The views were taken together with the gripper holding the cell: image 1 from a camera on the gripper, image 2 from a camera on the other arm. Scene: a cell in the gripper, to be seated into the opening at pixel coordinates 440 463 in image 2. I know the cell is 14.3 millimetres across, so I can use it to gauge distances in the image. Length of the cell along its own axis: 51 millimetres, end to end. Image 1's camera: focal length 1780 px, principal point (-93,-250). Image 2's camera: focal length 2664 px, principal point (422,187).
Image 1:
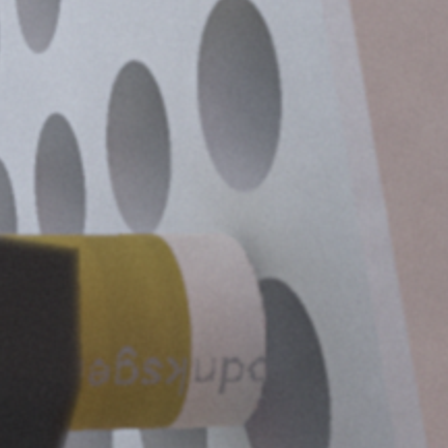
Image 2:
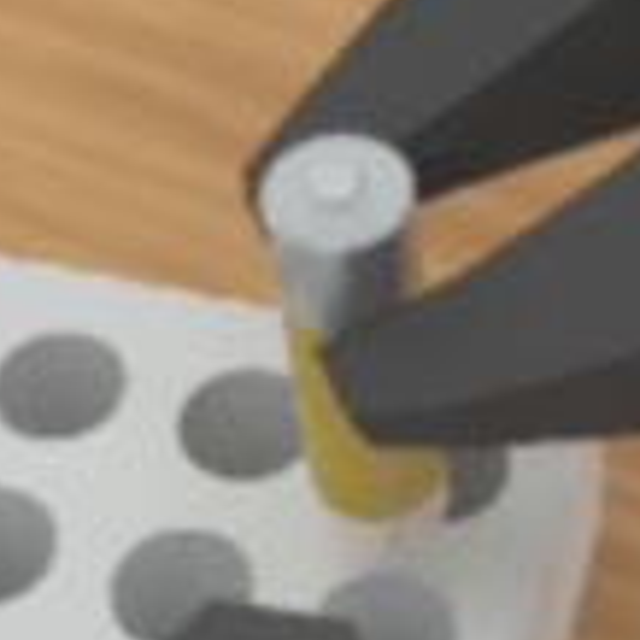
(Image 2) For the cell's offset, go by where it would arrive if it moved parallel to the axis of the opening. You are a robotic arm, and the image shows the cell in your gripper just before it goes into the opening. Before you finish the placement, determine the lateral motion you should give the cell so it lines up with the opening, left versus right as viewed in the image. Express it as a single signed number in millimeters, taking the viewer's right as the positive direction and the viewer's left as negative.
+6.5 mm
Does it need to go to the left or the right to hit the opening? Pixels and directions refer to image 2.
right
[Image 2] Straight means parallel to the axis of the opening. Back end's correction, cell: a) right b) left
a
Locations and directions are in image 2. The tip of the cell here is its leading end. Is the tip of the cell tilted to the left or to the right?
The tip is tilted to the right.
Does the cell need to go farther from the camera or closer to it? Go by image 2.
Farther from the camera, by 4.5 mm.
